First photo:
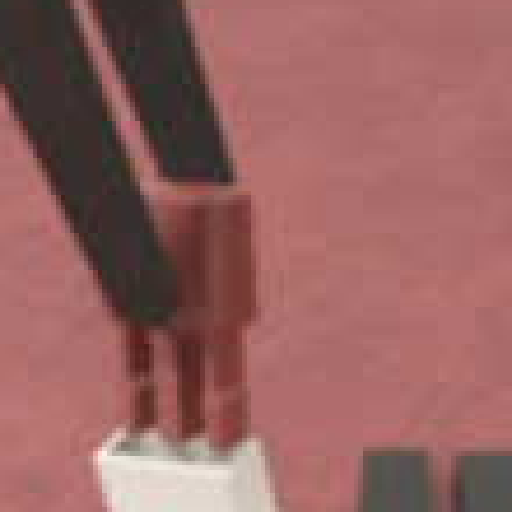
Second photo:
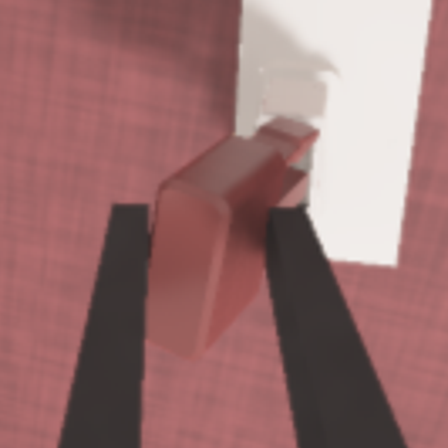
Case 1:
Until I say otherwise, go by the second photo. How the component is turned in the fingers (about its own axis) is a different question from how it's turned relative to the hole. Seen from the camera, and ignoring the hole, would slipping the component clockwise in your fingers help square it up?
No
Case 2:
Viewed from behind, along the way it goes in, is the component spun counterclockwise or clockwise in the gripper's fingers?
clockwise
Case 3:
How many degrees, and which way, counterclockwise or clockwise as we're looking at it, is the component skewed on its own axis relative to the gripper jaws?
7 degrees clockwise
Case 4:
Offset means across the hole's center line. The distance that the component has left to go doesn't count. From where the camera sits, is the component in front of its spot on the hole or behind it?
in front
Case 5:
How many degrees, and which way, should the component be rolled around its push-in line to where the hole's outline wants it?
8° counterclockwise.
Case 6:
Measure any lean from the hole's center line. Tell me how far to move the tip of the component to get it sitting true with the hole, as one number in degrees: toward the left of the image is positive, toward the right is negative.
17°
